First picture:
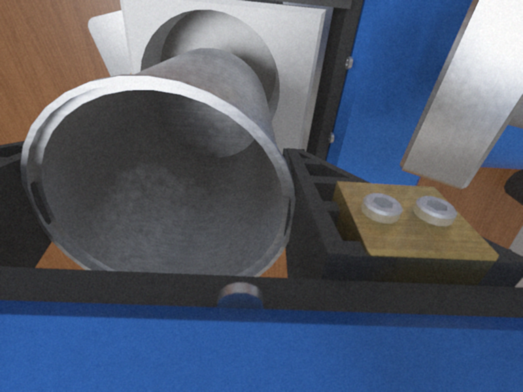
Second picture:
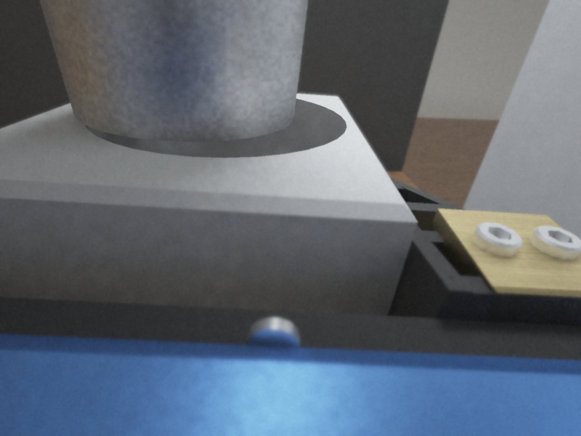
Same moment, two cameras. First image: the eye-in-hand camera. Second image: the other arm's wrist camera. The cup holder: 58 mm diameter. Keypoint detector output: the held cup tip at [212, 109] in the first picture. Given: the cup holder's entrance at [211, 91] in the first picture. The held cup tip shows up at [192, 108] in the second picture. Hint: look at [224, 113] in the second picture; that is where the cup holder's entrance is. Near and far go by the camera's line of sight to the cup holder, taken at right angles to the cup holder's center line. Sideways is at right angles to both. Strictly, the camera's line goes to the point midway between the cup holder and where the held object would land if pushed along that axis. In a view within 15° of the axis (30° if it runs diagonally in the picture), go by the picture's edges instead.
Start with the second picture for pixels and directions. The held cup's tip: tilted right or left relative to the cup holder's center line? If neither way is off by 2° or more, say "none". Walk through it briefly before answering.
Tip at [192, 108]
10 mm back along its center line: [189, 61]
If it were straight, that would be at [188, 61]
The difference has a component of 0.8 px right
At about 4.78 px/mm, that's 0.8 / 4.78 = 0.2 mm
Its back end leans asin(0.2 / 10) = 1° that way, so its tip points left
So: none
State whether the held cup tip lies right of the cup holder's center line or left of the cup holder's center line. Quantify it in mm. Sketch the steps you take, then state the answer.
Tip at [192, 108], cup holder at [224, 113]
Gap along the axis ≈ 0.6 mm
Pushed straight in, it lands at [193, 111]
Its miss has a component of 31.7 px left
Scale that way ≈ 4.35 px/mm
Offset = 31.7 / 4.35 = 7.3 mm
So: Left, 7.3 mm
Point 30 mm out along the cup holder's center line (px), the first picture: [199, 114]
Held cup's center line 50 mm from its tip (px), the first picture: [189, 160]
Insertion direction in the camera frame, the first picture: [-0.01, -0.56, 0.83]
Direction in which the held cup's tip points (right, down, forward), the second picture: [-0.08, 0.85, 0.52]
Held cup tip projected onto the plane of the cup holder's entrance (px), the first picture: [212, 108]
